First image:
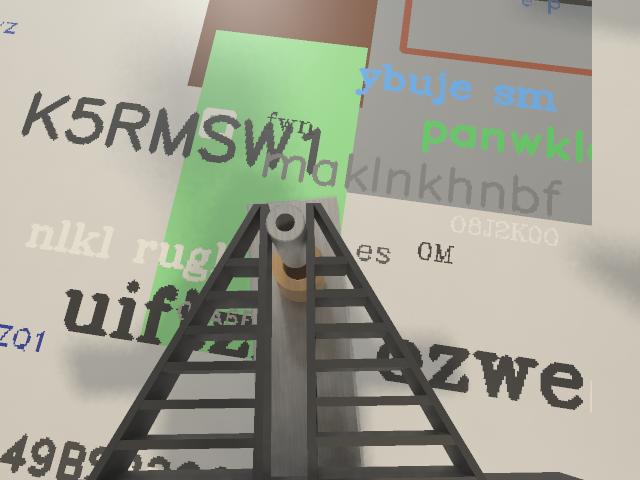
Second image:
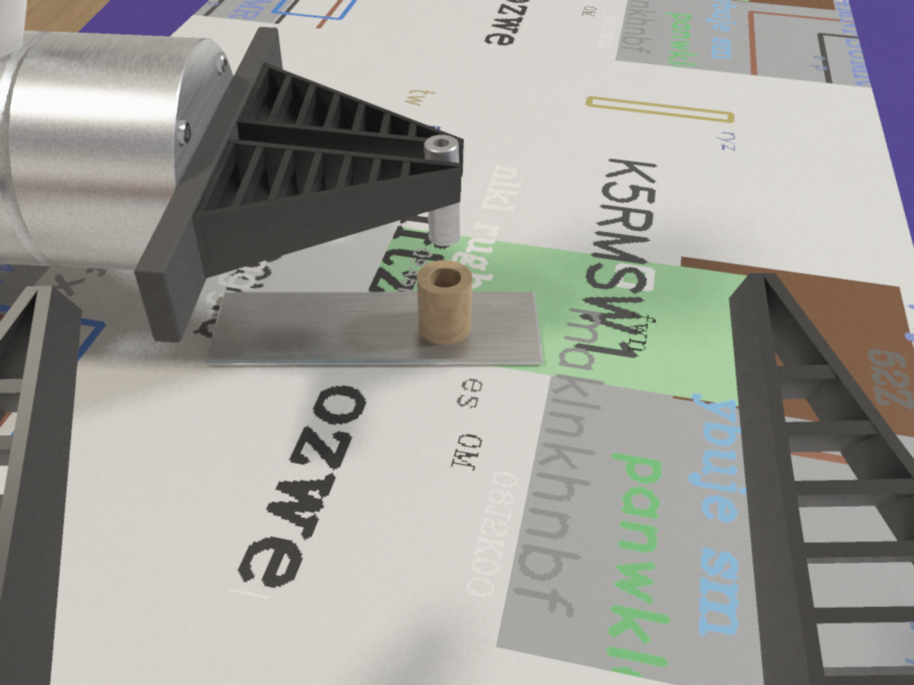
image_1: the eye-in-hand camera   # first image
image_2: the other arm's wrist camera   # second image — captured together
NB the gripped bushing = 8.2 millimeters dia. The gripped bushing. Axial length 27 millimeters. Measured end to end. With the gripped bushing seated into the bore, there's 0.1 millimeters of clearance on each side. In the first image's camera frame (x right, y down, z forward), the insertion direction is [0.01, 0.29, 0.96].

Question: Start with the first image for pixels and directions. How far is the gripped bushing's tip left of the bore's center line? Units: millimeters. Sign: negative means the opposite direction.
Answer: -0.1
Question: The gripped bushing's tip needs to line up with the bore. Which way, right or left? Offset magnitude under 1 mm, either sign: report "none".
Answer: none
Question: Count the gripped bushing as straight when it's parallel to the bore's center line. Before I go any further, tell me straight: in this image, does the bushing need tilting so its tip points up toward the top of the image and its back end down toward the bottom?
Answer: No
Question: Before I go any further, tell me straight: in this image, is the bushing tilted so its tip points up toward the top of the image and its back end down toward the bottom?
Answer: Yes
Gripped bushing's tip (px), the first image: (295, 252)
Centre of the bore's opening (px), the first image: (298, 265)
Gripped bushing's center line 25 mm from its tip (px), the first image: (286, 225)
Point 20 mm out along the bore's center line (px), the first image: (293, 245)
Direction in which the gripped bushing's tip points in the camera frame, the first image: [0.03, 0.25, 0.97]
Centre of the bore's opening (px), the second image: (444, 277)
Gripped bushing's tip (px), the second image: (444, 236)
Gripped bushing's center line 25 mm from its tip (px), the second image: (441, 151)
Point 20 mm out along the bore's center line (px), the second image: (445, 215)
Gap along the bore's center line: 13.5 mm
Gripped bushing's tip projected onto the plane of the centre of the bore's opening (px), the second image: (444, 277)
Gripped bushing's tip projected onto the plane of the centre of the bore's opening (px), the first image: (298, 265)
